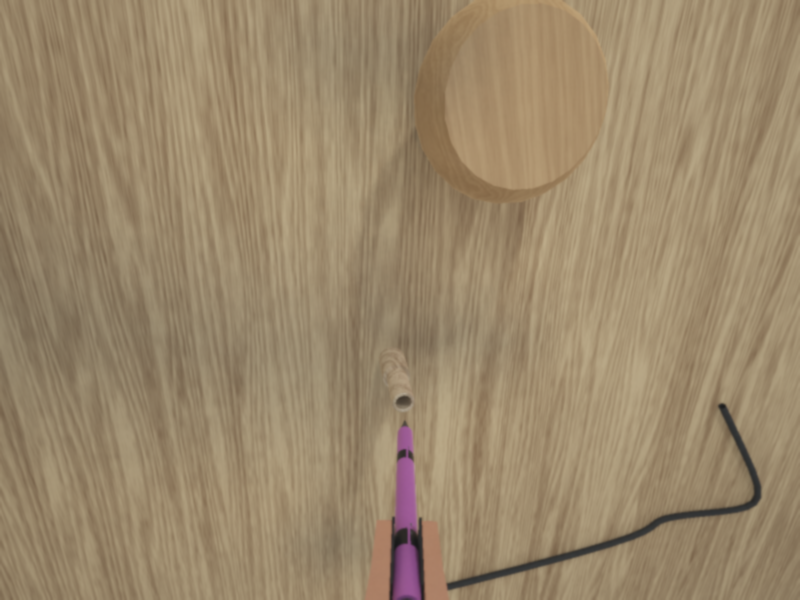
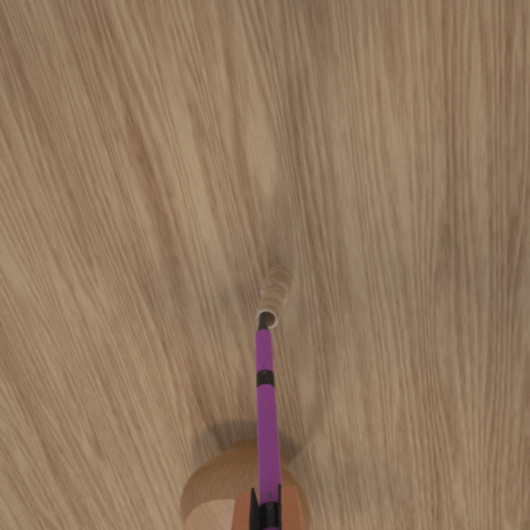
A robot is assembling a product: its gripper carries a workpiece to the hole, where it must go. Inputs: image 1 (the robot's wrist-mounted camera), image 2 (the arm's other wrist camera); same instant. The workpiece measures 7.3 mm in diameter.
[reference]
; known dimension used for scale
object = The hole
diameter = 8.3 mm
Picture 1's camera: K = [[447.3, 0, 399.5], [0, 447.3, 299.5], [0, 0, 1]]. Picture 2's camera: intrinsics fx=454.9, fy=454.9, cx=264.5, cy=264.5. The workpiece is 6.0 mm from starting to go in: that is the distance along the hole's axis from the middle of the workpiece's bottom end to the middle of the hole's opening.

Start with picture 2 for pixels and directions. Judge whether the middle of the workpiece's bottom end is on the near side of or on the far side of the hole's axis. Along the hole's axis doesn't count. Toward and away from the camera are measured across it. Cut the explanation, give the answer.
Near side

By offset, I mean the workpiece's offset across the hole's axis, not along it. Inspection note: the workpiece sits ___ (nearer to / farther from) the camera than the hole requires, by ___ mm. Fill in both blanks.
Nearer to, 6.2 mm

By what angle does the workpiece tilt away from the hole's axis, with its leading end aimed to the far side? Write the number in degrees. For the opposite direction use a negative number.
-8

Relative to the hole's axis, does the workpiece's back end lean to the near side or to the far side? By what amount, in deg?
8° to the far side

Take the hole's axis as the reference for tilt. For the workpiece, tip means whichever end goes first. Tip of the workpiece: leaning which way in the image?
Left

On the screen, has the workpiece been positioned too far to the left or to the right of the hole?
It has been positioned too far to the left.

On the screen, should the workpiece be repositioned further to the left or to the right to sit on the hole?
It should be repositioned further to the right.
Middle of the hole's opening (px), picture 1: [403, 402]
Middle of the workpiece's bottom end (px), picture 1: [404, 421]
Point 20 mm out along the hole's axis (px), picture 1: [410, 426]
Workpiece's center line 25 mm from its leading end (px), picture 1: [405, 443]
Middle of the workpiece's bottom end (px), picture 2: [262, 312]
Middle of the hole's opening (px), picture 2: [266, 319]
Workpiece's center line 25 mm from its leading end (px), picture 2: [264, 351]
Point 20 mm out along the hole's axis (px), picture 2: [259, 341]
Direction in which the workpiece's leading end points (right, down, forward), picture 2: [-0.04, -0.57, 0.82]
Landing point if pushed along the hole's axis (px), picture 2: [264, 306]
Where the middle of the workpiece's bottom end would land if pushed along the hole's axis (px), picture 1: [403, 414]
